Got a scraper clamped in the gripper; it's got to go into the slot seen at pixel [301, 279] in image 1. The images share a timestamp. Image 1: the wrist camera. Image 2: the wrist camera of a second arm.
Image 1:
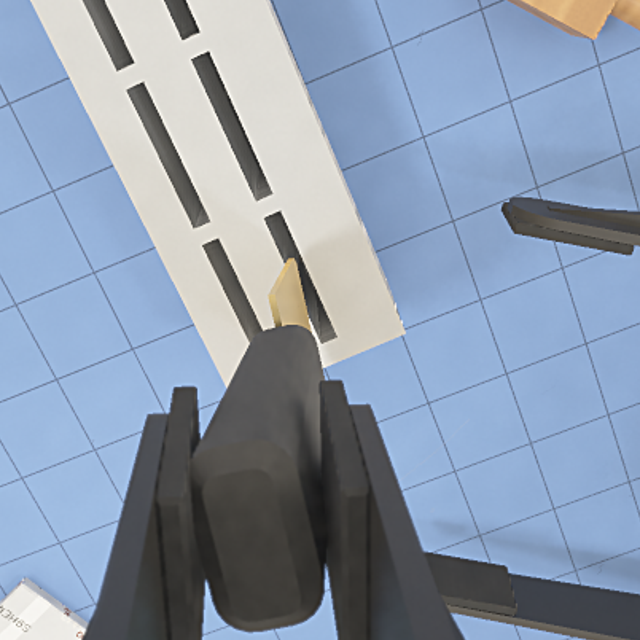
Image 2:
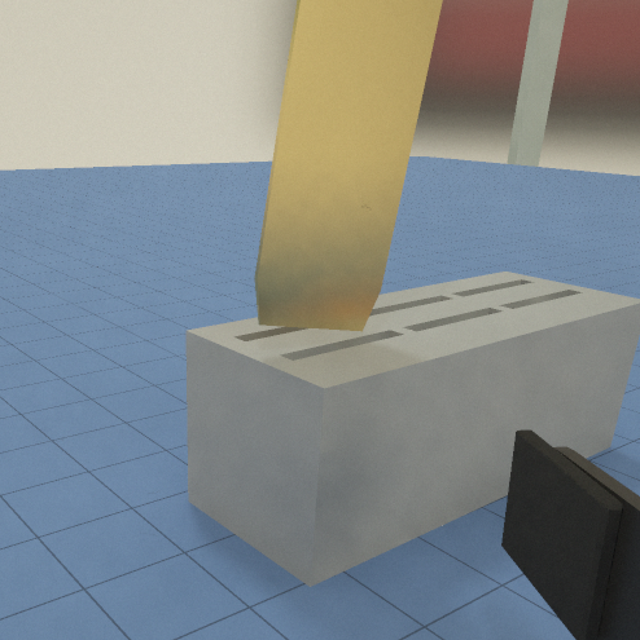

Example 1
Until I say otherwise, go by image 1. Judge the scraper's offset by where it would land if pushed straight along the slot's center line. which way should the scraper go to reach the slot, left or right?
left
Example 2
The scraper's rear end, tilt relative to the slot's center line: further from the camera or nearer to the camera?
nearer
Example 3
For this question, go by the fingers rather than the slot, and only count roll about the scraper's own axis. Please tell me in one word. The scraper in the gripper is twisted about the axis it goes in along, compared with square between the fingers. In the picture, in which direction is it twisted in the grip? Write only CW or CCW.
CCW
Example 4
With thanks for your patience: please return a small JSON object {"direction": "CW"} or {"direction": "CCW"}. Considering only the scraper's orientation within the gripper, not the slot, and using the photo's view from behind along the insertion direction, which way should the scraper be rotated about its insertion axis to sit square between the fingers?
{"direction": "CW"}
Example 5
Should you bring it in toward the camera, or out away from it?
In toward the camera
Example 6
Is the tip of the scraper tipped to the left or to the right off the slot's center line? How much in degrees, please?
right, 3°
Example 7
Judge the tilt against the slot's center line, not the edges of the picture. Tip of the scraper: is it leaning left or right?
Right.
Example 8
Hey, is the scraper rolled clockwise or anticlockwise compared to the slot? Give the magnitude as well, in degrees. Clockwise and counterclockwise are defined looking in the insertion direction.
clockwise, 11°
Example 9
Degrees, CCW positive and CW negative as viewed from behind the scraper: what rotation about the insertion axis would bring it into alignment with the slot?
11°
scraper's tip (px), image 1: x=307, y=317
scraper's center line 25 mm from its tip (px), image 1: x=302, y=339
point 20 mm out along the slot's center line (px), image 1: x=303, y=307
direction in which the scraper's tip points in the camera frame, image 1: [0.03, -0.25, 0.97]
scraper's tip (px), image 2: x=312, y=328
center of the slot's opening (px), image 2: x=344, y=344
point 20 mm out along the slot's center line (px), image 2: x=353, y=236
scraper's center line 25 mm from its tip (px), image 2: x=338, y=185
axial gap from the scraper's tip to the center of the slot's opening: 3.8 mm
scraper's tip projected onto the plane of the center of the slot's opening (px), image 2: x=311, y=348
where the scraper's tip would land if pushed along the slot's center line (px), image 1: x=306, y=312
